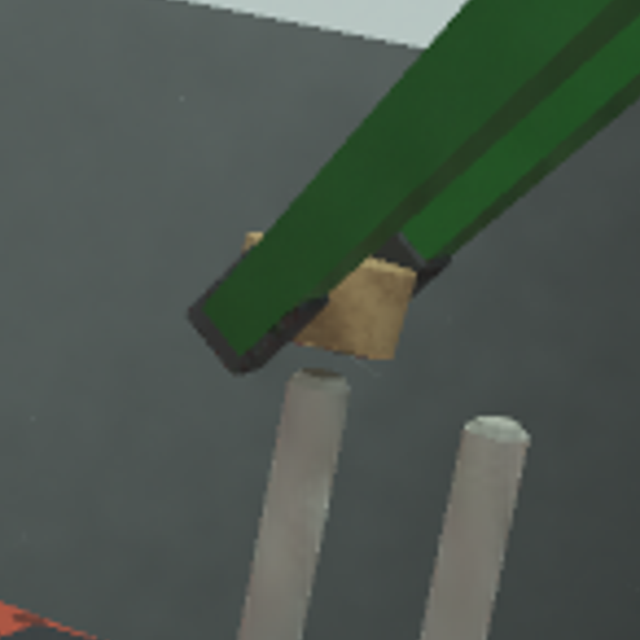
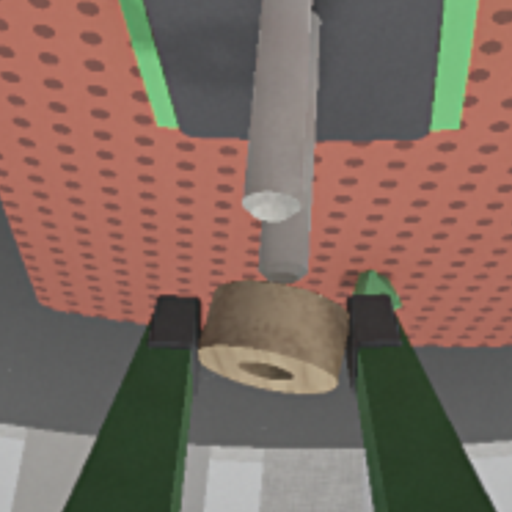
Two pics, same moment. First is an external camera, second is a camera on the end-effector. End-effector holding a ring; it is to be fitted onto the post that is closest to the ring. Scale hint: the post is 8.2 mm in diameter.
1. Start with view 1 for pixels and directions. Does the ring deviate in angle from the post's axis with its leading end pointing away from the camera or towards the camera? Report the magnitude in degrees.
Towards, 8°

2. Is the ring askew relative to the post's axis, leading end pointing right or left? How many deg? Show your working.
Leading end at (308, 338)
10 mm back along its center line: (328, 264)
If it were straight, that would be at (322, 265)
The difference has a component of 5.9 px right
At about 7.82 px/mm, that's 5.9 / 7.82 = 0.8 mm
Its rear end leans asin(0.8 / 10) = 5° that way, so its leading end points left
So: Left, 5°

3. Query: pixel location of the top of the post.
(321, 373)

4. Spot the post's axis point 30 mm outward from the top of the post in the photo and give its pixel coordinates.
(365, 152)

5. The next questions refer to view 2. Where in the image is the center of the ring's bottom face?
(282, 307)

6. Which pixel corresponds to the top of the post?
(282, 278)

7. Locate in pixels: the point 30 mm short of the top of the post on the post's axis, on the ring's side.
(268, 454)

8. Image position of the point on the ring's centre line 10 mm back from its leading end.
(268, 362)

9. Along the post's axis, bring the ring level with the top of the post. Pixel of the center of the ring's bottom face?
(283, 284)

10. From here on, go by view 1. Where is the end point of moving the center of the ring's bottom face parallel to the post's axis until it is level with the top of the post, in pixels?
(302, 368)

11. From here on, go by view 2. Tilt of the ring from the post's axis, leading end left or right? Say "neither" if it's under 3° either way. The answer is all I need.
Right

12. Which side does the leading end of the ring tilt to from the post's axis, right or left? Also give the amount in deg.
Right, 9°
